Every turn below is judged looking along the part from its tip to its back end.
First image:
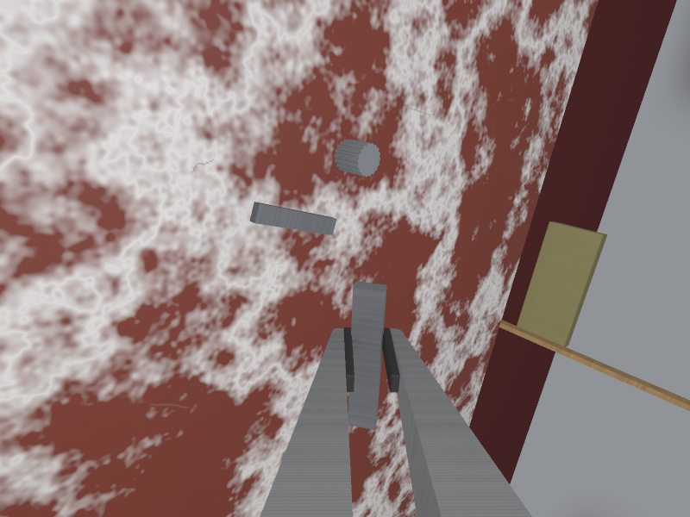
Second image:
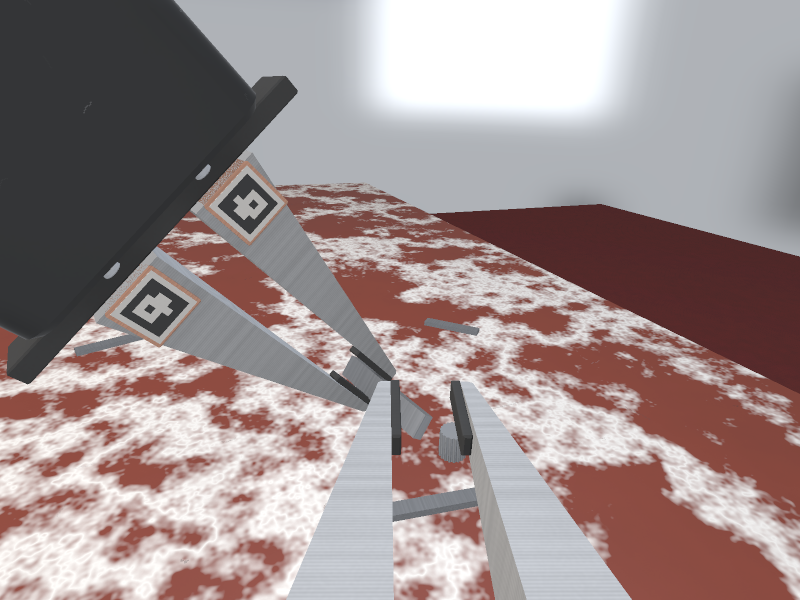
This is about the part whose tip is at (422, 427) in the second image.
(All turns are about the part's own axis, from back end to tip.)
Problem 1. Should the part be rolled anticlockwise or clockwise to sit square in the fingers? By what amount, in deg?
14° clockwise
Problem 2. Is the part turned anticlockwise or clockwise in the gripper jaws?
Anticlockwise
